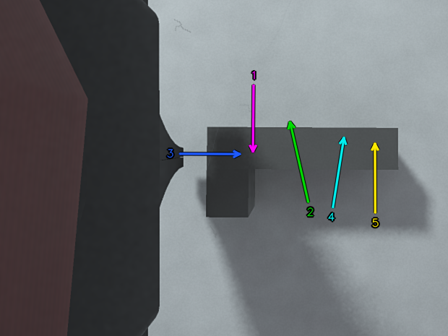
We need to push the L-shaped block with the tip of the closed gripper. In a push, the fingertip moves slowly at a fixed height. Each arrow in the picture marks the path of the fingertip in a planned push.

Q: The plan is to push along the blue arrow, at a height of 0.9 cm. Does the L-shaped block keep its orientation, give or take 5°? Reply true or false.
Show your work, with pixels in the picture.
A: The push goes from (180, 153) to (239, 154).
In the picture, it goes mostly right.
The center of mass is at (287, 156).
The push's line passes through the center of mass.
Pushing right, through the center of mass, slides it with almost no turn.
Answer: true
